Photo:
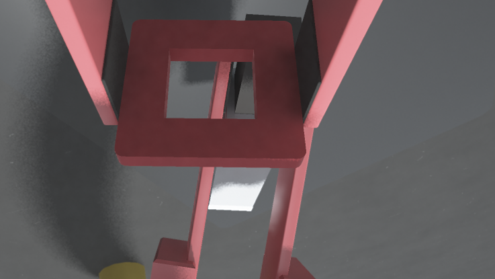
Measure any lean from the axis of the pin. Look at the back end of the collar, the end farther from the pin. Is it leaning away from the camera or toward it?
Away
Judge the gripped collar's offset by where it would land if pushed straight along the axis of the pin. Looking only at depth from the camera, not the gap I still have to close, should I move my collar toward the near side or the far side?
Toward the far side.
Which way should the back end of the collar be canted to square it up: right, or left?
It should be canted right.
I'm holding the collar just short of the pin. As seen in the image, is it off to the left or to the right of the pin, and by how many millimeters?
To the left, 14.6 mm
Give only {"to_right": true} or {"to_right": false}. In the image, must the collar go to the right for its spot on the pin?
{"to_right": true}
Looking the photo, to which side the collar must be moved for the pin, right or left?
Right
